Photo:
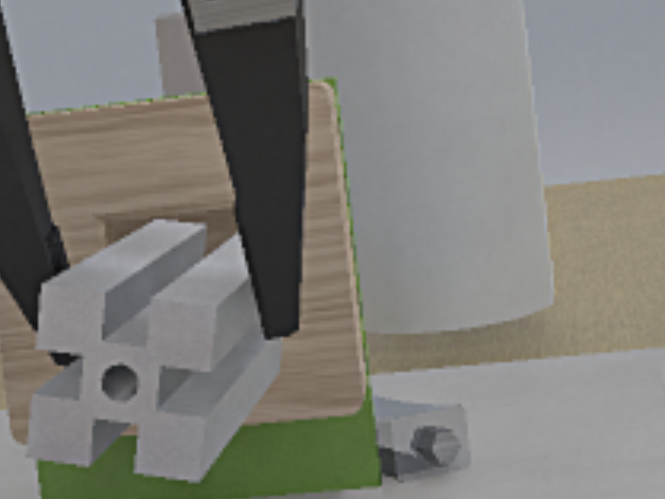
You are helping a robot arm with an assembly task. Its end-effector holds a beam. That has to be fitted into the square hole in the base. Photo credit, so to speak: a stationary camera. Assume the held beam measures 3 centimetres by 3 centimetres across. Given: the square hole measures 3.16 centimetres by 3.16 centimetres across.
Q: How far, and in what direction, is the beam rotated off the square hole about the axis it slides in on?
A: 12.6 degrees clockwise
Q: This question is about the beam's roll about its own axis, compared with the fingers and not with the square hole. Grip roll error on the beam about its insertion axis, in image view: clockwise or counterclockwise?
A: clockwise
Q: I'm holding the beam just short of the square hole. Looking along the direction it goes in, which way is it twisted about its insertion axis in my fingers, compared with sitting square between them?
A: Clockwise
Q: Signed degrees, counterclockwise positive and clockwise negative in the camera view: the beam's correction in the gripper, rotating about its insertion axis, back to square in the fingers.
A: 15.6°
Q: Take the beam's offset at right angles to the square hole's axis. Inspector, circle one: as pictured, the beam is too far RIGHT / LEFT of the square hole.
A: Right
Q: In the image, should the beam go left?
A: Yes
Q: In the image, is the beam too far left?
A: No
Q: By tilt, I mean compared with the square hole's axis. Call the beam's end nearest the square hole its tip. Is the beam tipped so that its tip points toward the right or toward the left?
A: Its tip points toward the right.
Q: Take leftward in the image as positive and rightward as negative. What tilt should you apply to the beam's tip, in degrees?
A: 3.1°
